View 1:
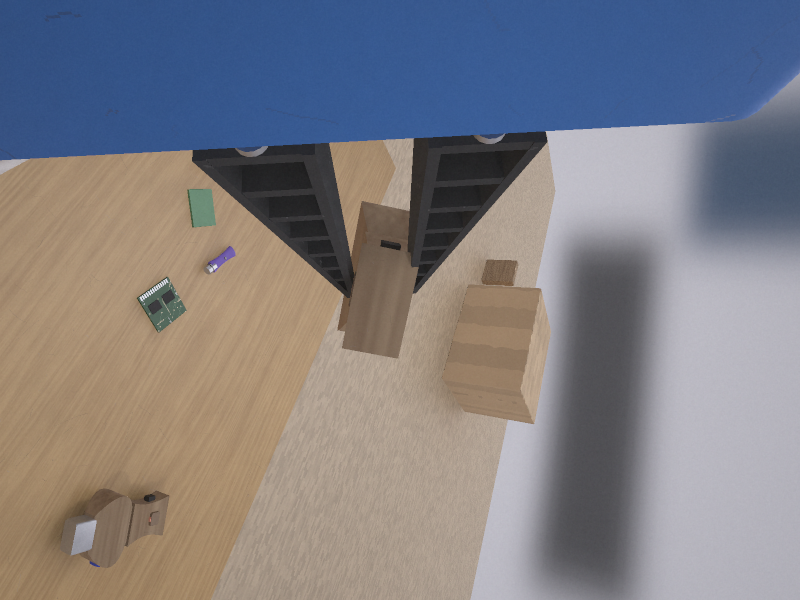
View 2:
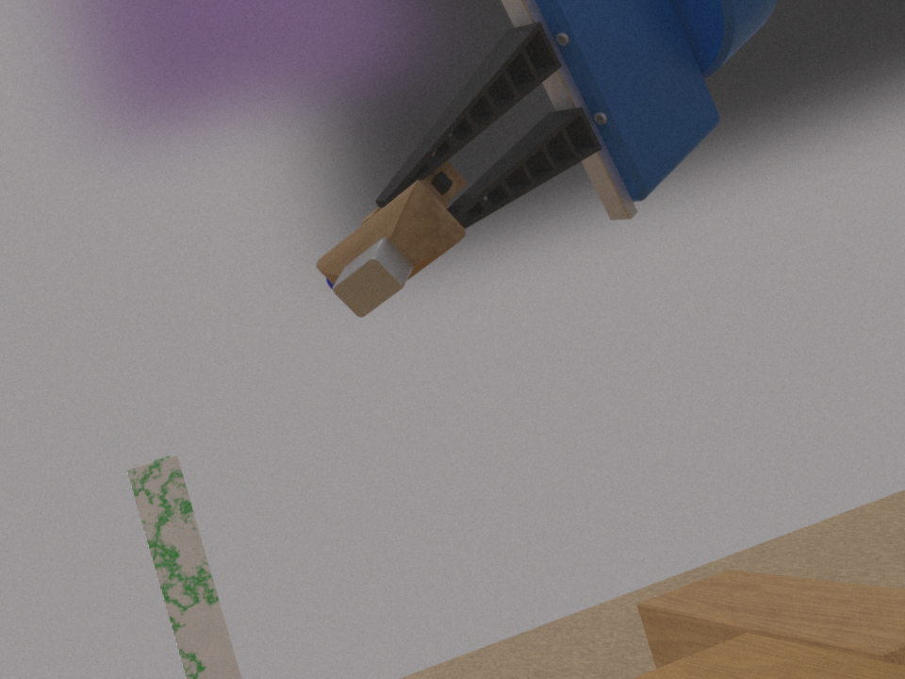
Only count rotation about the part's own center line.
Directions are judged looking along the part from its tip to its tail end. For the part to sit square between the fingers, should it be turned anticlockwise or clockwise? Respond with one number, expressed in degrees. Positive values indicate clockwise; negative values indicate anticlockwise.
15
